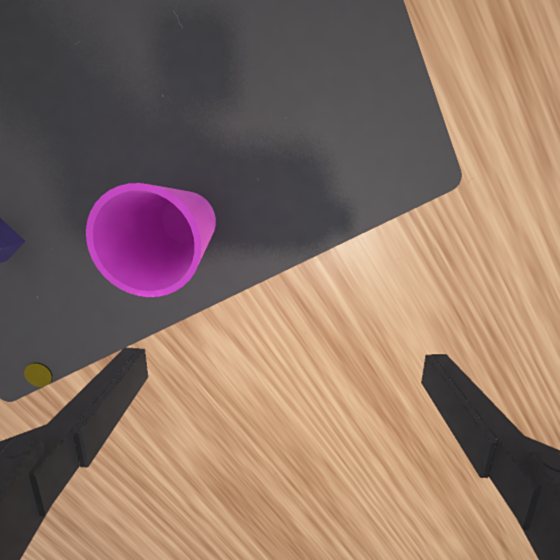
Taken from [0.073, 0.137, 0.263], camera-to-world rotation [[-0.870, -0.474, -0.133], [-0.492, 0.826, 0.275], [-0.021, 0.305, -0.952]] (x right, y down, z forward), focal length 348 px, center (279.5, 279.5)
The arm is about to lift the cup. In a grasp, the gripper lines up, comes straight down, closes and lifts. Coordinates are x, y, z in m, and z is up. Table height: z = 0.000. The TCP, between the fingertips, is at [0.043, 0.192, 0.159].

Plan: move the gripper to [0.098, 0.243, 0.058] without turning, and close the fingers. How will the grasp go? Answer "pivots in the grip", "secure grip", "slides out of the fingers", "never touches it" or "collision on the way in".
never touches it

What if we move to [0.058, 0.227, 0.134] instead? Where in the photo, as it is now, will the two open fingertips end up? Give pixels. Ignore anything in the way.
[105, 377] and [321, 382]

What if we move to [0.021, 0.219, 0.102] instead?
[207, 361] and [385, 364]

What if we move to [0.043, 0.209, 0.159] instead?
[128, 399] and [392, 405]

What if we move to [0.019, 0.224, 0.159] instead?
[173, 456] and [422, 462]
